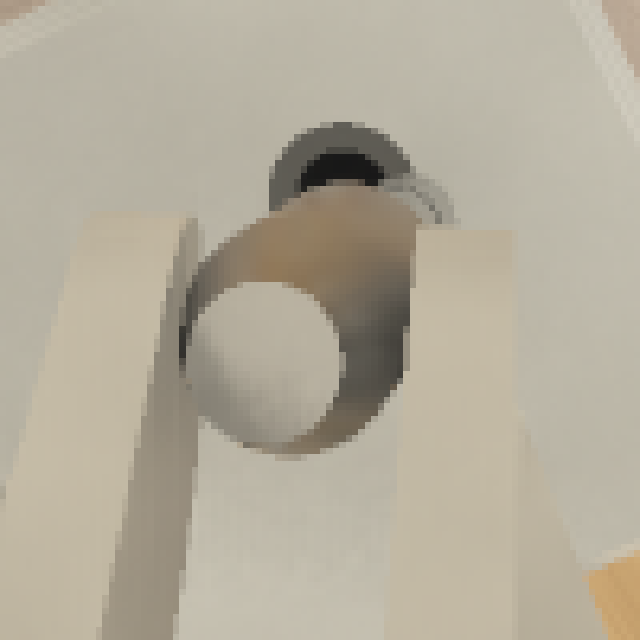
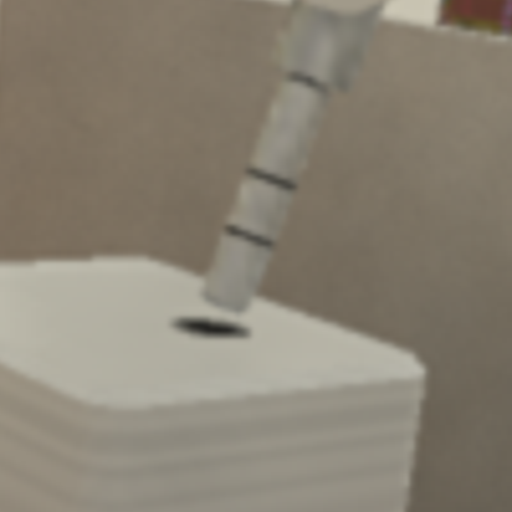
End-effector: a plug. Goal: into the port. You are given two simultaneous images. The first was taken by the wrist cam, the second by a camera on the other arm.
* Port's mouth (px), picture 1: (343, 195)
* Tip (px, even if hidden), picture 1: (410, 221)
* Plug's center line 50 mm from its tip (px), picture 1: (283, 343)
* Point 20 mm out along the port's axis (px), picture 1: (317, 321)
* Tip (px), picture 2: (222, 307)
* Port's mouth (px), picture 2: (211, 328)
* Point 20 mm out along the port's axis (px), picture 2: (229, 173)
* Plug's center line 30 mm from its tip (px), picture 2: (309, 80)
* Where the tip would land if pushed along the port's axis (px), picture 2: (218, 337)
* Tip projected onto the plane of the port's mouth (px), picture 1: (413, 199)
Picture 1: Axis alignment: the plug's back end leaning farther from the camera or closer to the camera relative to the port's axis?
Closer
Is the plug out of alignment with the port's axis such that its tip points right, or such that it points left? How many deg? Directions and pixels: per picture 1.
Right, 6.5°
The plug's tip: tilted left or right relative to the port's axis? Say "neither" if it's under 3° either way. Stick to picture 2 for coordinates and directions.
Left
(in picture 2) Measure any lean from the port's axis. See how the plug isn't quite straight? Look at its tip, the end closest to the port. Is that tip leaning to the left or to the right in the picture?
Left
